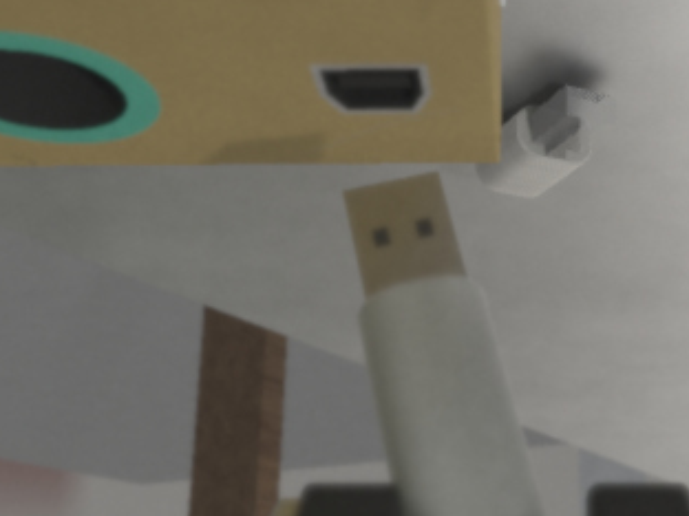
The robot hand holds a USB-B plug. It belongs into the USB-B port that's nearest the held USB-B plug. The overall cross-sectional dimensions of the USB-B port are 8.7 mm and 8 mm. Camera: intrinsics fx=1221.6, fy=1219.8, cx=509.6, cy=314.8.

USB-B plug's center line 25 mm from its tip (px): (457, 464)

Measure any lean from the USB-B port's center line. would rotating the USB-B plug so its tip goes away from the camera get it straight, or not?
no

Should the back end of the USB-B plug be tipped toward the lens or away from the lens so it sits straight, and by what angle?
Away from the lens, 18°
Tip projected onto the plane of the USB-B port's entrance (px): (398, 73)
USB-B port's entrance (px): (374, 89)

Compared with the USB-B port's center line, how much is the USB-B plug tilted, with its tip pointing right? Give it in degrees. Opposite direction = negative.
-12

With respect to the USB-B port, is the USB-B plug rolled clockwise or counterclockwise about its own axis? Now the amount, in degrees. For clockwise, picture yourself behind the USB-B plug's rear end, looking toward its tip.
Clockwise, 1 degree
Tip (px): (394, 206)
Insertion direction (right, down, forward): [0.00, -0.96, 0.29]

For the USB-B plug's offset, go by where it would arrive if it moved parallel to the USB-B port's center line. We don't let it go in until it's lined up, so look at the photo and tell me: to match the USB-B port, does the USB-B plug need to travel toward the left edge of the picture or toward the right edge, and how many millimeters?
Toward the left edge, 2.1 mm
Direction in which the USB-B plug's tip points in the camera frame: [-0.24, -0.81, 0.53]

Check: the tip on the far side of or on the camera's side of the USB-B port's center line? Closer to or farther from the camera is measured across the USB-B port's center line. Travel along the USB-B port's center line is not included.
Camera's side

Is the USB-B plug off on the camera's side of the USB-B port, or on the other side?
the camera's side
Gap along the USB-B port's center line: 12.5 mm
